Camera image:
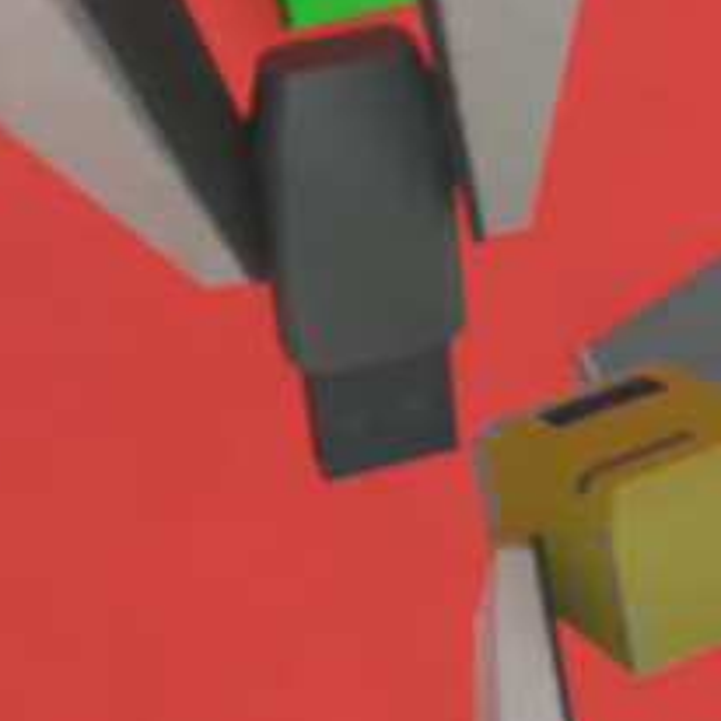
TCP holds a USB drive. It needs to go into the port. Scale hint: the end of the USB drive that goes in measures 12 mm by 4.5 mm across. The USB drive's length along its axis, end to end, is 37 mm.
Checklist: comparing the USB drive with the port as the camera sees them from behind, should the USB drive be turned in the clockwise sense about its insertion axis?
No
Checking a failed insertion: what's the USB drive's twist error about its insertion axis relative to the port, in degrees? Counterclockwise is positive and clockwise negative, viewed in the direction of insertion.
-10°
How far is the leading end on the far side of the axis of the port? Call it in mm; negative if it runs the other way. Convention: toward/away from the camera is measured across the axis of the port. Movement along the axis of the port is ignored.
-13
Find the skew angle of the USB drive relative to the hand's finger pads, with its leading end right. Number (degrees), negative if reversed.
-6
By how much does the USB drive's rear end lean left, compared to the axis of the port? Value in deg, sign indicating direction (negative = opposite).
-5
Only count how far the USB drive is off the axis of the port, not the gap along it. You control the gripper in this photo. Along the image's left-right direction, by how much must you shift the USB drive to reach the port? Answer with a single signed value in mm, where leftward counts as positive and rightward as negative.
-20 mm
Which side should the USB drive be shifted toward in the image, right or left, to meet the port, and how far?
Right, 20 mm
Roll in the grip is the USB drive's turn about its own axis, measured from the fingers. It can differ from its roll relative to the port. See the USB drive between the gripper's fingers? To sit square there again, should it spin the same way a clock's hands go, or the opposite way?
It should spin the same way as a clock's hands, by 14°.
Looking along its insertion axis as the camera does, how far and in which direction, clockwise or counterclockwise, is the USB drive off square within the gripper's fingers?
It's 14° counterclockwise off square in the fingers.
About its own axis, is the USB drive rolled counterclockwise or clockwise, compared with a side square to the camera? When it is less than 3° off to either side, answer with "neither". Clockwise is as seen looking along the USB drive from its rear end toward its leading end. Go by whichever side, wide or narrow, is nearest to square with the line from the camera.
Counterclockwise
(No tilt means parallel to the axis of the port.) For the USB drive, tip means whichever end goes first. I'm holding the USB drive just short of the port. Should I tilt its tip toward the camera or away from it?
Toward the camera.
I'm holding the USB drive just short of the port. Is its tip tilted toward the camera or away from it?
Away from the camera.
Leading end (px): (386, 453)
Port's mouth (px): (601, 401)
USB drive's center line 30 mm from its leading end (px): (347, 132)
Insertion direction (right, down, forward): [0.20, 0.94, 0.28]
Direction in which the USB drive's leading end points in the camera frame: [0.11, 0.85, 0.51]
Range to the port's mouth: 14.0 cm
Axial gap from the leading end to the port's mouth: 4 mm
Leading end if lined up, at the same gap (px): (595, 361)
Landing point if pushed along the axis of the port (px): (395, 496)
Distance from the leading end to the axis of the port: 23 mm
